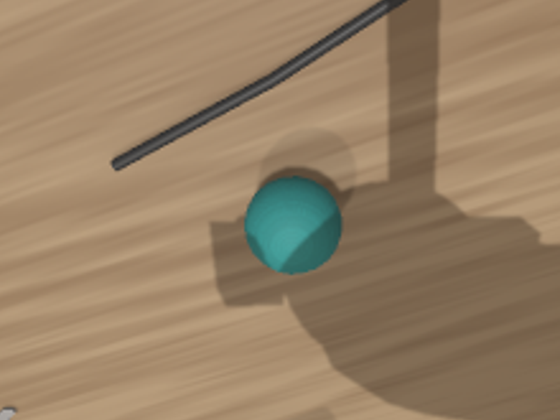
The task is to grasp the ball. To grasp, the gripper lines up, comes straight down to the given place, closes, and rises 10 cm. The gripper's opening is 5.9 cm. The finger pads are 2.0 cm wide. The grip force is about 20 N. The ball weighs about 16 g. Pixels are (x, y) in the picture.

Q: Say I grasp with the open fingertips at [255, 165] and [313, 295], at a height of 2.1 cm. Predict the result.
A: It's held firmly, and lifts cleanly.
